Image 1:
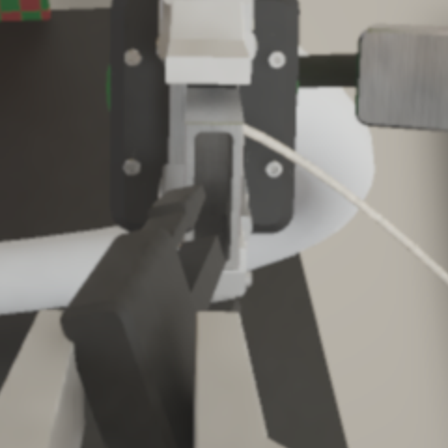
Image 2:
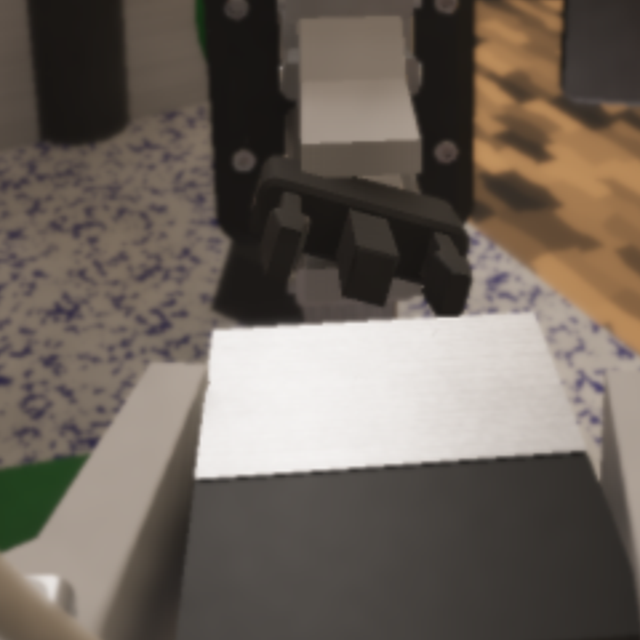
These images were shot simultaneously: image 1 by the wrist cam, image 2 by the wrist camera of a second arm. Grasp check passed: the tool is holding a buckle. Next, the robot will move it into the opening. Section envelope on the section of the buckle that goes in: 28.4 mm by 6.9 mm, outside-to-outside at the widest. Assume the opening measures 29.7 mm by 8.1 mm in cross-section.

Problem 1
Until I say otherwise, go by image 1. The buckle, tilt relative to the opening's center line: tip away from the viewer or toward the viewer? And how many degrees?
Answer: 0°
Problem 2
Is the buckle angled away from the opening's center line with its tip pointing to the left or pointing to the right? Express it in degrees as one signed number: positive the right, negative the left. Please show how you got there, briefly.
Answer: Tip at (204, 251)
30 mm back along its center line: (162, 341)
If it were straight, that would be at (205, 344)
The difference has a component of 43.2 px to the left
At about 6.78 px/mm, that's 43.2 / 6.78 = 6.4 mm
Its rear end leans asin(6.4 / 30) = 12° that way, so its tip points to the right
Answer: 12
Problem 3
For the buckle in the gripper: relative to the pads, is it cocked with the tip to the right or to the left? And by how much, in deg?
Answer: 12° right
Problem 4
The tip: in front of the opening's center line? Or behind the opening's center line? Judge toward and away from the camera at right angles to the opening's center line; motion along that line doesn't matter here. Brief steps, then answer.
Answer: Image 1: tip at (204, 251), opening at (212, 199)
Image 2: tip at (370, 277), opening at (376, 370)
Let g be the gap along the axis, d the offset away from image 1's camera, and s the offset to the right in image 1
s ≈ -1.9 mm
In image 1 it looks 9.3 mm out along the axis: 0.4 g + 0.92 d + 0.01 s = 9.3
In image 2 it looks 11.4 mm out along the axis: 0.51 g + 0.12 d + 0.85 s = 11.4
Solving: g = 25.8 mm, d = -1.1 mm
Answer: In front
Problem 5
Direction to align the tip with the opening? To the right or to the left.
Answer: Right
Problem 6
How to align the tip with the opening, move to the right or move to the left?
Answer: Right
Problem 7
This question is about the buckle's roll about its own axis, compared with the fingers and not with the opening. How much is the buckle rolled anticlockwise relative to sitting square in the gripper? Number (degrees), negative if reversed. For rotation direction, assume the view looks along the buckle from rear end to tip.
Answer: 18
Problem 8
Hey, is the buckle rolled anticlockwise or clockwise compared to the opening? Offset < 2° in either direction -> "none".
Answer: Anticlockwise
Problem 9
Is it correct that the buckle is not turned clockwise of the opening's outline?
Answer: Yes
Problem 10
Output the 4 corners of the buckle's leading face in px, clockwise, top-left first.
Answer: (165, 190), (201, 183), (241, 311), (206, 317)
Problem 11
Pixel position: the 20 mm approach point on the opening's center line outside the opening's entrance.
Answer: (214, 241)
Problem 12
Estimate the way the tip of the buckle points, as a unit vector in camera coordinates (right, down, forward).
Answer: [0.21, -0.27, 0.94]
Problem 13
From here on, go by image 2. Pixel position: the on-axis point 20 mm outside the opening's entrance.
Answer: (366, 284)
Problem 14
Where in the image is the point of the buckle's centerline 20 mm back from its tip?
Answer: (362, 243)
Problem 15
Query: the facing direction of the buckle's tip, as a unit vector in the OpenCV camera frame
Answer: [0.12, 0.07, -0.99]
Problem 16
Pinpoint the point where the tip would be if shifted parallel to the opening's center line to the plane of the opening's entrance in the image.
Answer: (385, 386)
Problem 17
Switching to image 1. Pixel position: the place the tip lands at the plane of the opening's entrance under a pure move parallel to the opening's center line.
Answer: (203, 195)
